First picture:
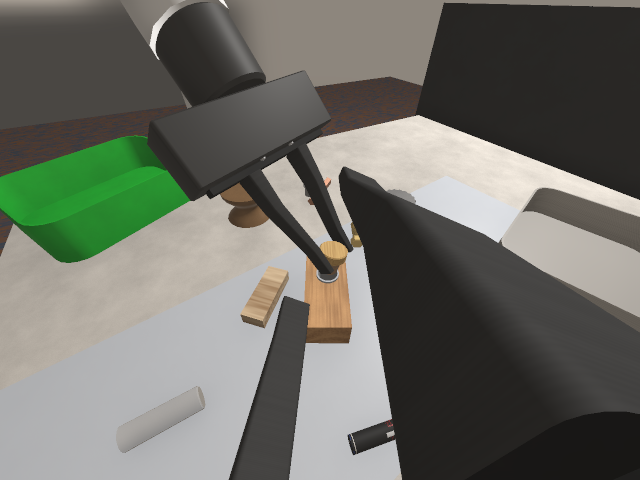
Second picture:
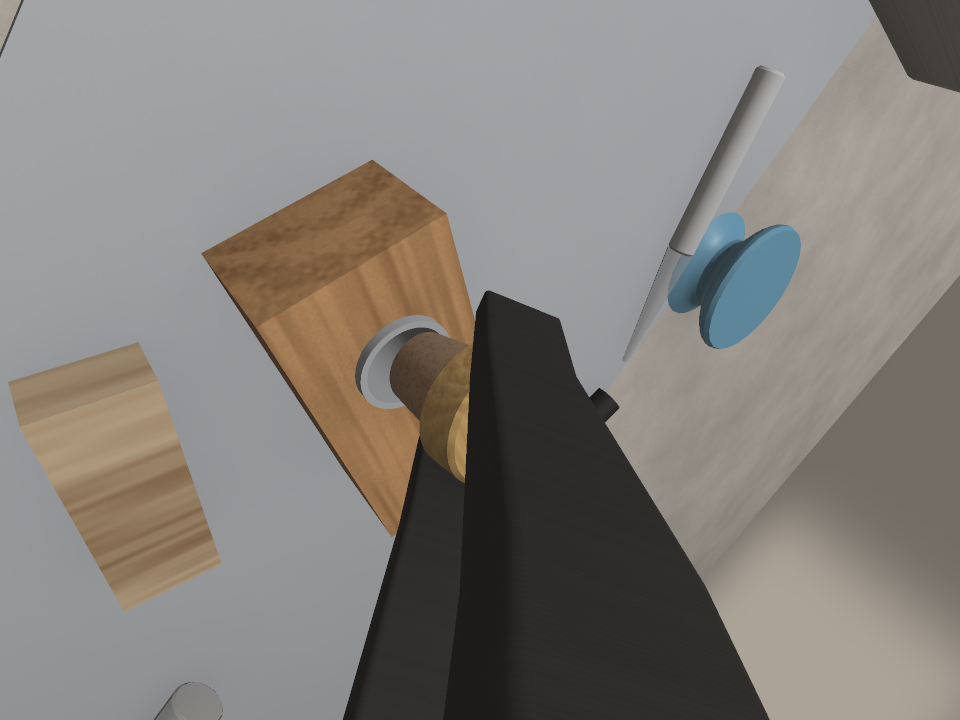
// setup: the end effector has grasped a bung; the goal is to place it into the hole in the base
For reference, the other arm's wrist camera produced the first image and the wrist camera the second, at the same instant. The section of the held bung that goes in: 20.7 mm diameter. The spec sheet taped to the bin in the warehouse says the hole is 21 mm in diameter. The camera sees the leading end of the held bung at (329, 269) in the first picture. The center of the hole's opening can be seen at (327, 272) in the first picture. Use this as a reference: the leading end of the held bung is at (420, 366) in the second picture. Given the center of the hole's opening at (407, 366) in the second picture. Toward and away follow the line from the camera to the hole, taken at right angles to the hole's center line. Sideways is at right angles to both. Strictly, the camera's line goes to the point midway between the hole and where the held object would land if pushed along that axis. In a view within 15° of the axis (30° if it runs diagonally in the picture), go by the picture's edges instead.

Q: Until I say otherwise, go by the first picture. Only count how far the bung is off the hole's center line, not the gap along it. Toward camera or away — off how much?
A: 1.9 mm away from the camera.

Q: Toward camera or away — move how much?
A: 1.9 mm toward the camera.

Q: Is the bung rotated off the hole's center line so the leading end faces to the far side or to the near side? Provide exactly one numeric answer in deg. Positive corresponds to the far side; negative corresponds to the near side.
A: -6.6

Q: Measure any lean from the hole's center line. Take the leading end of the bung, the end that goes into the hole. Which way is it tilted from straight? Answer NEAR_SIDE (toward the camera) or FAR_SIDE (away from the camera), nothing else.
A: NEAR_SIDE

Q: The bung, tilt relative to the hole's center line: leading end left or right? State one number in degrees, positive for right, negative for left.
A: -7.2

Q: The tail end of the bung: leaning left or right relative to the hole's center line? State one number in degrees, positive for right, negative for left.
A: +7.2
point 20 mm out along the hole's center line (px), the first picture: (328, 260)
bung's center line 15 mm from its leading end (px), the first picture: (331, 258)
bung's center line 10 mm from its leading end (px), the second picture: (448, 385)
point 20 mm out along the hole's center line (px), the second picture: (456, 417)
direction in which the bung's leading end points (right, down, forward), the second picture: [-0.67, -0.39, 0.63]
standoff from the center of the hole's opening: 4.0 mm
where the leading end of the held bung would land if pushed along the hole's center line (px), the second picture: (411, 357)
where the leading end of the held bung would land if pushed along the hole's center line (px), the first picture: (329, 271)

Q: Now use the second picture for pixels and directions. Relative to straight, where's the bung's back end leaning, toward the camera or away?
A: It's leaning toward the camera.

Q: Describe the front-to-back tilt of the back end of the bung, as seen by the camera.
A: Leaning toward the camera
